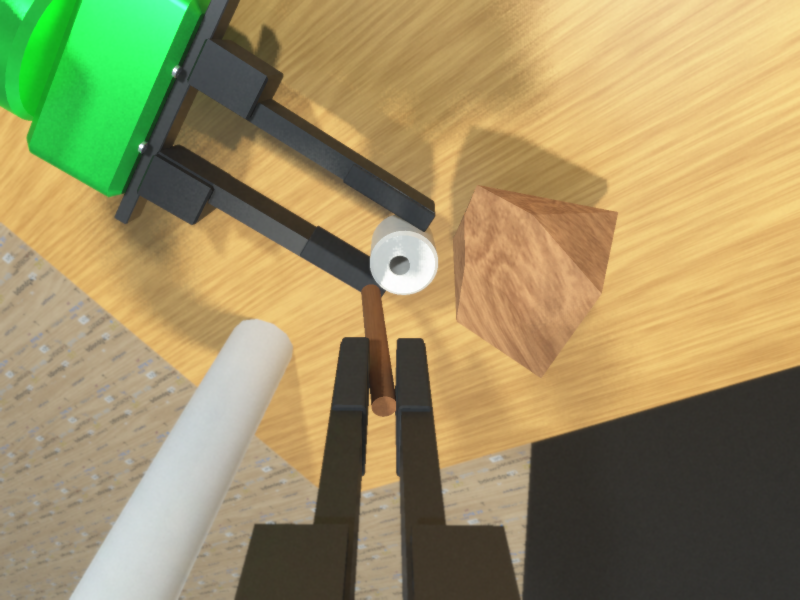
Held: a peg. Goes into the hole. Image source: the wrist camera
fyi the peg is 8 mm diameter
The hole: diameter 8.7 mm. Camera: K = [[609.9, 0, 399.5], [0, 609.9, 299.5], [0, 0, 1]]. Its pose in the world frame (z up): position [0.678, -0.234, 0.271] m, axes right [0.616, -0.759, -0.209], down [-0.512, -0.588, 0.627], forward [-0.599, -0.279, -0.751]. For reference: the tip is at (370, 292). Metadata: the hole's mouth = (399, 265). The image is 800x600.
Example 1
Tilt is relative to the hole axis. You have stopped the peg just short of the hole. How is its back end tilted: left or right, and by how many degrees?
Right, 5°

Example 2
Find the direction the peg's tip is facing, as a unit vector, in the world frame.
[-0.32, 0.12, -0.94]

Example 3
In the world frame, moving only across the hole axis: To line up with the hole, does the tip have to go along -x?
No

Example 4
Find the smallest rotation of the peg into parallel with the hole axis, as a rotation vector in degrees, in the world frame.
[-7, 1, 2]

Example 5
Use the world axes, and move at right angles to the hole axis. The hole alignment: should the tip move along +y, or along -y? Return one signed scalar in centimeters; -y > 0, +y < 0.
0.30

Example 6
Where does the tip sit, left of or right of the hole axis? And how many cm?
1.19 cm left

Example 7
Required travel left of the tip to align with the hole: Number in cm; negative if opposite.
-1.19

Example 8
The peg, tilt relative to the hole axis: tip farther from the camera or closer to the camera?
Closer

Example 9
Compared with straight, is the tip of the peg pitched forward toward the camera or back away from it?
The tip is pitched forward toward the camera.

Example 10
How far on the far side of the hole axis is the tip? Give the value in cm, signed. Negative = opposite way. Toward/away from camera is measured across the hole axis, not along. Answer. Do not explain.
0.97

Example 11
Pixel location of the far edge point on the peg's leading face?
(370, 301)

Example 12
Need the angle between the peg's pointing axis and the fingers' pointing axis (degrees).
7

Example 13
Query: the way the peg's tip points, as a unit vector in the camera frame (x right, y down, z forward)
[-0.10, -0.49, 0.86]

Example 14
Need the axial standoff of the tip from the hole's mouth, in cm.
0.63

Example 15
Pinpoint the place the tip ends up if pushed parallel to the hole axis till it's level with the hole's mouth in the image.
(371, 286)
